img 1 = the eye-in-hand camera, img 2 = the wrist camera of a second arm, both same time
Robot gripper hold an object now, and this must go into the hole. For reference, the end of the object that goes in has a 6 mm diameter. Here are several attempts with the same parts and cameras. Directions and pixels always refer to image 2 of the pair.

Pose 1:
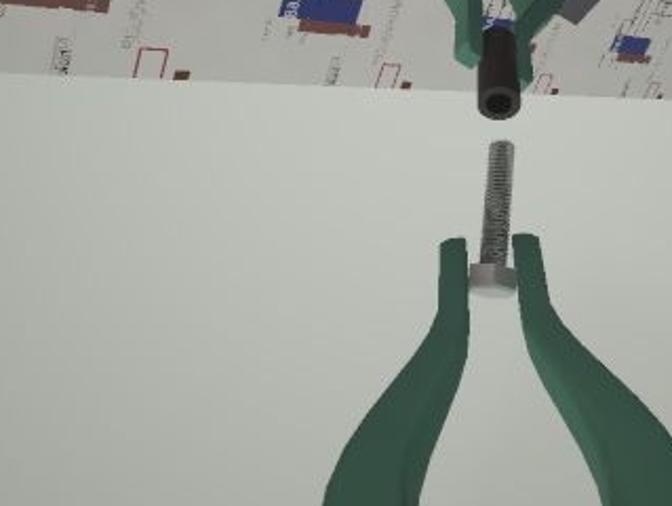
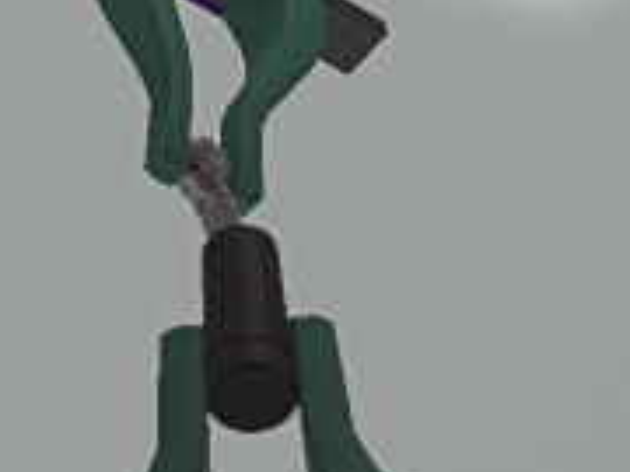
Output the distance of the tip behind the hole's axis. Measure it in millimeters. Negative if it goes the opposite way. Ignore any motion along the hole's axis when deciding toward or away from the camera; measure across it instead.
2.2

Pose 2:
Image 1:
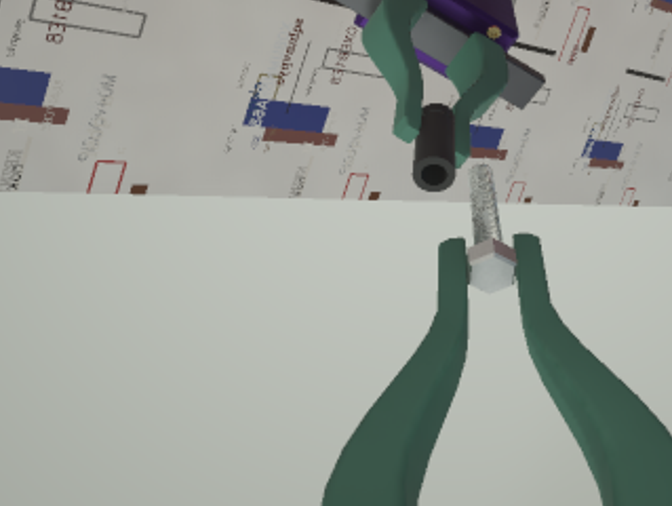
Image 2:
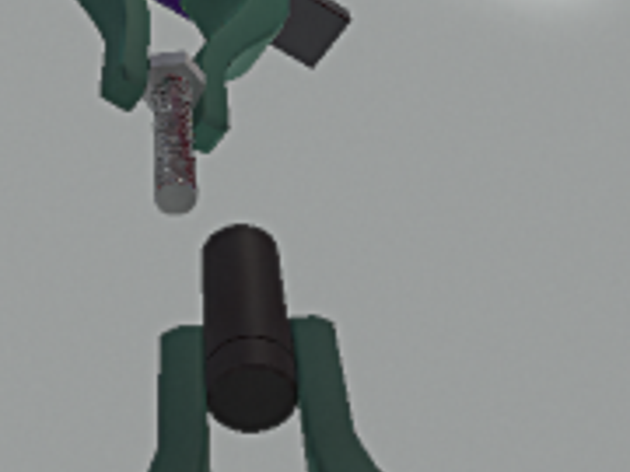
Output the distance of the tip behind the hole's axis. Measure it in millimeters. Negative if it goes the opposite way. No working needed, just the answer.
-7.9

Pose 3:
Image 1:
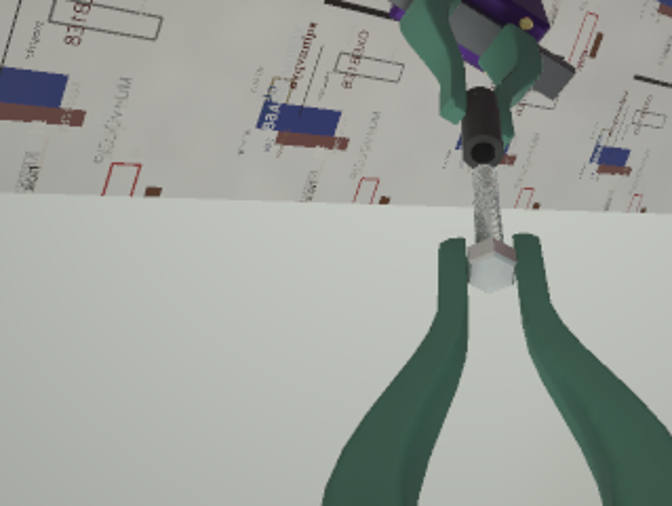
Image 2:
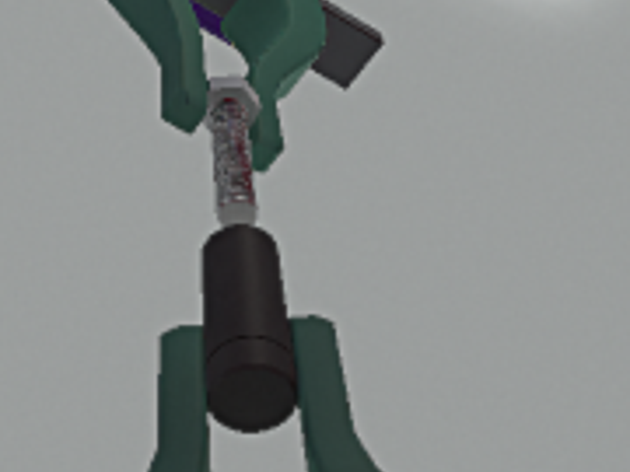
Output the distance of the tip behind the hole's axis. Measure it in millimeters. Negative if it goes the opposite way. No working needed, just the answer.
0.0

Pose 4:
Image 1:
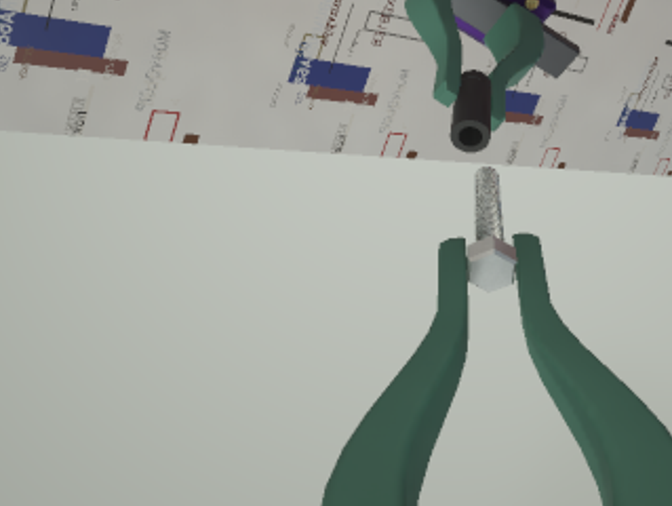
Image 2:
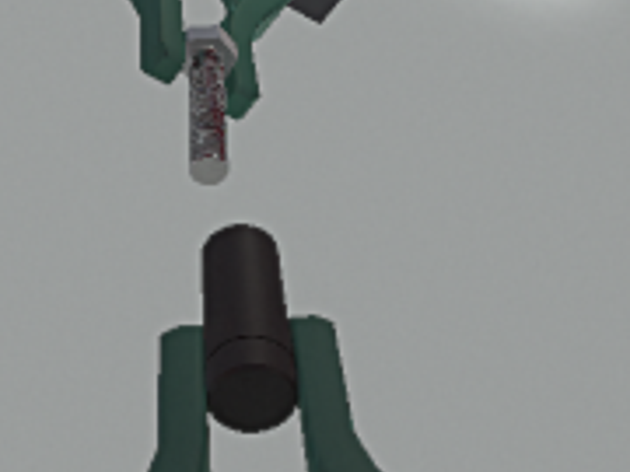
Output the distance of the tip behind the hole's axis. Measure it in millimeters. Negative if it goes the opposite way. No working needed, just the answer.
-2.8
